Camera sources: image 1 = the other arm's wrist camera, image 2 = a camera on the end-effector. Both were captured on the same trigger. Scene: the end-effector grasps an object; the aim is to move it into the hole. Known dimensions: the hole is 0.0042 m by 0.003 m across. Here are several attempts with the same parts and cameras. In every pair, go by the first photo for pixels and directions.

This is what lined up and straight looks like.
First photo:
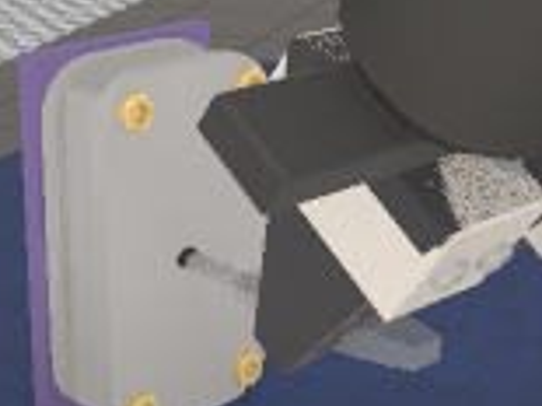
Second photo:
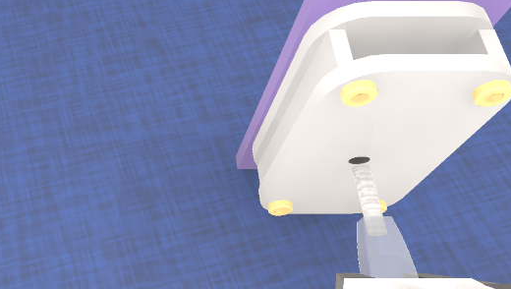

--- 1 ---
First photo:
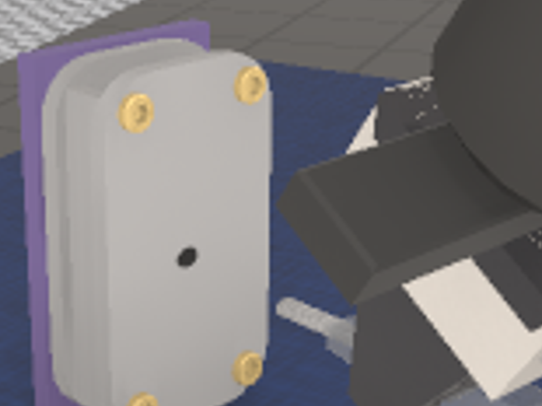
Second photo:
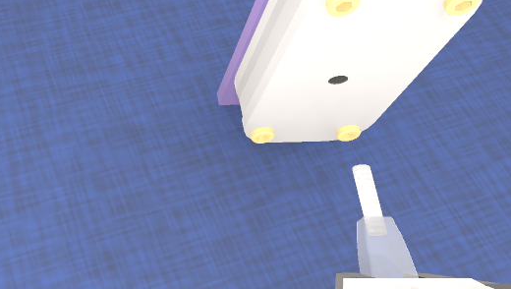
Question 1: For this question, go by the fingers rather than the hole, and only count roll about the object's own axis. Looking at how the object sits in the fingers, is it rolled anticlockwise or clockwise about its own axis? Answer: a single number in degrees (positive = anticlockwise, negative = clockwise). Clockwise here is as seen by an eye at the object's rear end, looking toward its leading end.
-3
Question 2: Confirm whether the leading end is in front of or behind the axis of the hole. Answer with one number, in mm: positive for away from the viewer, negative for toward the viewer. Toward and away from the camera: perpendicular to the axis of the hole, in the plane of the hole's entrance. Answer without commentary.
1
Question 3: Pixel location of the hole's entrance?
[187, 257]
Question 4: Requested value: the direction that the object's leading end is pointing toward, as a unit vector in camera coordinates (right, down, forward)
[-0.60, -0.26, 0.75]
